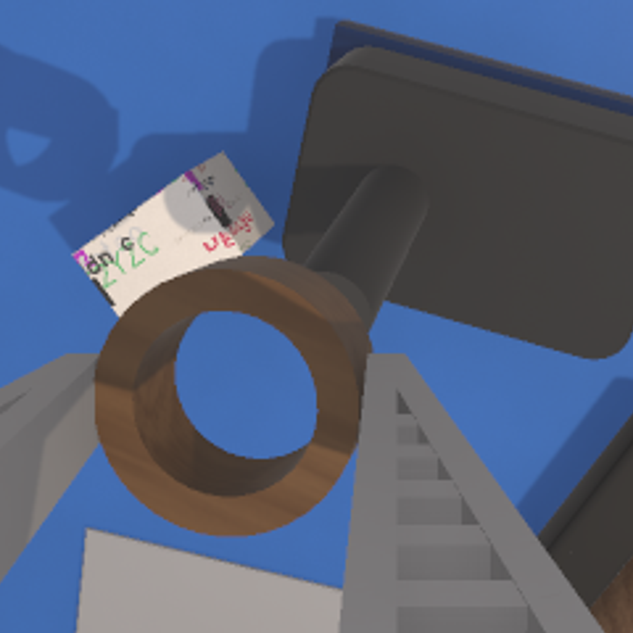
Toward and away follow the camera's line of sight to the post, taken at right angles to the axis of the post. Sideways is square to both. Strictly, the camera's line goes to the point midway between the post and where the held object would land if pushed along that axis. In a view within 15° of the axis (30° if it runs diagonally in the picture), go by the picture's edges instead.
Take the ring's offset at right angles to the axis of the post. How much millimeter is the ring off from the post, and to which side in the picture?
3.7 mm to the left
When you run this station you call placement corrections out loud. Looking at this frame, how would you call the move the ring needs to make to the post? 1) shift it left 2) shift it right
2
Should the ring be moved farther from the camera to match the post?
Yes
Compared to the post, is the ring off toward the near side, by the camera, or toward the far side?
Toward the near side, 5.9 mm.
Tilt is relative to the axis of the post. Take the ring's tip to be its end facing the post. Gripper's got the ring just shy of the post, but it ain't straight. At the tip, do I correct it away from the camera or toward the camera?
Toward
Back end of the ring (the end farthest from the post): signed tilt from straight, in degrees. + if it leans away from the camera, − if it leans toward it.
-14.9°
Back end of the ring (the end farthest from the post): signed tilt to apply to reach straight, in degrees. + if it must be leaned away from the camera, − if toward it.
14.9°
